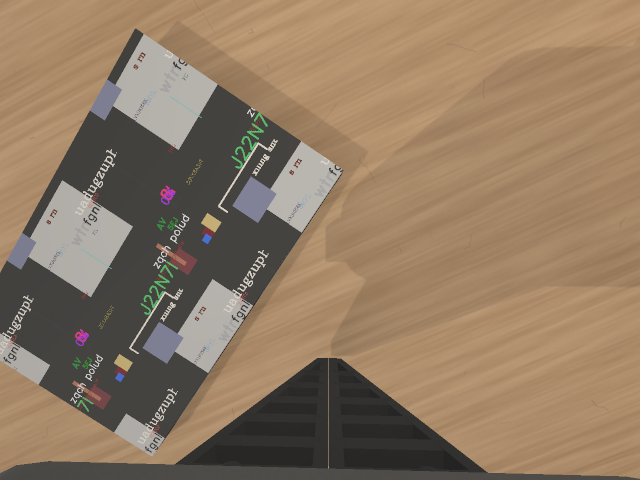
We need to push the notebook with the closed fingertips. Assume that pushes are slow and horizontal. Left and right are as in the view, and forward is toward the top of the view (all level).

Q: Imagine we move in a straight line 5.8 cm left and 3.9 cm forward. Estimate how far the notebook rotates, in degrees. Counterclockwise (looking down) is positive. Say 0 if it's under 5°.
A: 0

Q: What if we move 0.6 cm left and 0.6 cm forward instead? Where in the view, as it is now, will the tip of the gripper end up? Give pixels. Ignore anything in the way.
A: (315, 351)
